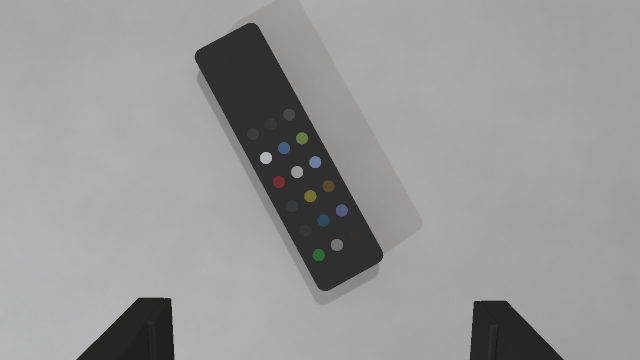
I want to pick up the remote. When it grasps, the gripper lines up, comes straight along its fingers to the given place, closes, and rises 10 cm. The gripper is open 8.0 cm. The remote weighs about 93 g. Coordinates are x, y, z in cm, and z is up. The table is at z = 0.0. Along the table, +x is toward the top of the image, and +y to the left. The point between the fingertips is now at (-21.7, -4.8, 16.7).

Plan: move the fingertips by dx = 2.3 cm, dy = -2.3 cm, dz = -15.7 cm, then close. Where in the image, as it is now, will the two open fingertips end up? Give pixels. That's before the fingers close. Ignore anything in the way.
(293, 231) and (428, 232)

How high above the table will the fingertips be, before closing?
1.0 cm

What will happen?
A finger hits the remote on the way in.

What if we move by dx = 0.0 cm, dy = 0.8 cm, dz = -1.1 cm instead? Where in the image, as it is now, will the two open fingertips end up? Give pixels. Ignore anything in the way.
(157, 324) and (431, 327)

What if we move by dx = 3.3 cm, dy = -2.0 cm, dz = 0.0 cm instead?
(249, 210) and (541, 212)
